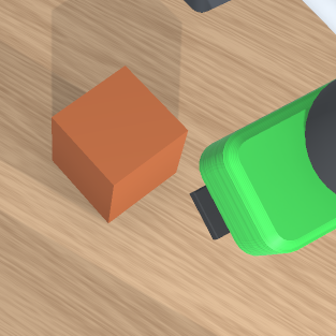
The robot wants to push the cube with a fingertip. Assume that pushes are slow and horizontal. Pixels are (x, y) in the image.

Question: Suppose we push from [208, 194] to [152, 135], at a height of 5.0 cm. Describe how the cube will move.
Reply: It slides, and turns counterclockwise by about 10° (seen from above).
